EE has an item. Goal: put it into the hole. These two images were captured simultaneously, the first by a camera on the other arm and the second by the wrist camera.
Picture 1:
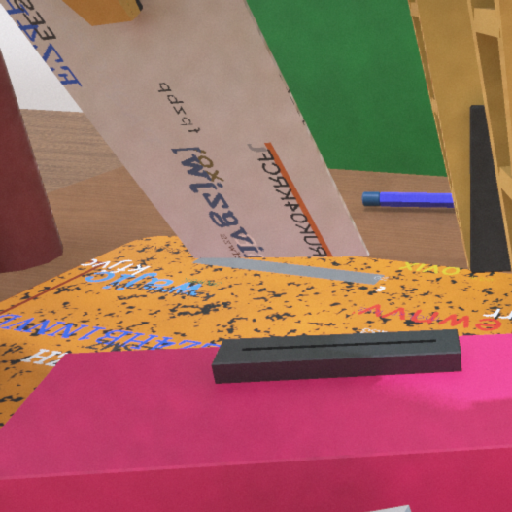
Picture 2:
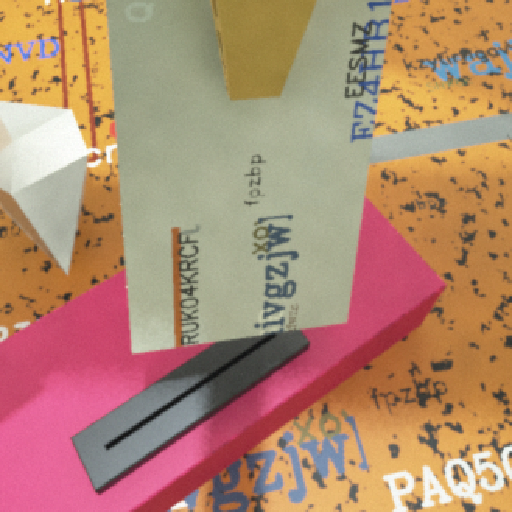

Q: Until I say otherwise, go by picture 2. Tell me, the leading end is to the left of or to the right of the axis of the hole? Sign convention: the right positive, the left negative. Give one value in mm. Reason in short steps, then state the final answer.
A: Leading end at [242, 337], hole at [194, 388]
Gap along the axis ≈ 26.1 mm
Pushed straight in, it lands at [242, 367]
Its miss has a component of 50.0 px to the right
Scale that way ≈ 3.62 px/mm
Offset = 50.0 / 3.62 = 13.8 mm
Answer: 13.8
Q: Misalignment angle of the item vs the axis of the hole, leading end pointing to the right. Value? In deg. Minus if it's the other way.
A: -5
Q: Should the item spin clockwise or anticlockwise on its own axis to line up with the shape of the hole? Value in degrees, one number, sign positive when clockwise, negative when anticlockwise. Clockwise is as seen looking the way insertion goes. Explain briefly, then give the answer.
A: Across its leading end, its midline runs from [137, 352] to [340, 322]
Matched to the hole, that would run from [149, 382] to [322, 298]
So it's rolled about 21° clockwise
Answer: -21
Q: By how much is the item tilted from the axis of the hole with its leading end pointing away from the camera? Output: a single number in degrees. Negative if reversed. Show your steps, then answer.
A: If it were straight, the item would be seen about 18° from end-on
It's seen about 44° from end-on
Its back end leans 44 - 18 = 26° further from the camera, so its leading end points nearer to the camera
Answer: -26
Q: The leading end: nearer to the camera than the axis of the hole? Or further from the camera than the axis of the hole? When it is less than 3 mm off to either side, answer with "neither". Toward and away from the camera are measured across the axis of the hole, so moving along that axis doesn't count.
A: Further
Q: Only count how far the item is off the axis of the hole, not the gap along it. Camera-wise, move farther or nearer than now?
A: Nearer
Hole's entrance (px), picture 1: [340, 345]
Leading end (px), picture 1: [278, 256]
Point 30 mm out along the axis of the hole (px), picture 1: [329, 244]
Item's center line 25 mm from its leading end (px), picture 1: [231, 182]
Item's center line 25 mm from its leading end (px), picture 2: [245, 256]
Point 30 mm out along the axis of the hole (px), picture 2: [186, 354]
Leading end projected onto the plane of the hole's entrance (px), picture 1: [291, 342]
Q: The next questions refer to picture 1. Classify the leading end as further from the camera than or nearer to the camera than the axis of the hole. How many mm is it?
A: 4.9 mm further
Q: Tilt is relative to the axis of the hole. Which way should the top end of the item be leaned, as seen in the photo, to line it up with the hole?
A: Right
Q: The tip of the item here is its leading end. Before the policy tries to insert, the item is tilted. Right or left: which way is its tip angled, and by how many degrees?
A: Right, 19 degrees
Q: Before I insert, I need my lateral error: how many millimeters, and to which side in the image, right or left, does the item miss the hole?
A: 13.4 mm, left
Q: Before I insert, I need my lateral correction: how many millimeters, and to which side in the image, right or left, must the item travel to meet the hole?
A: 13.4 mm, right
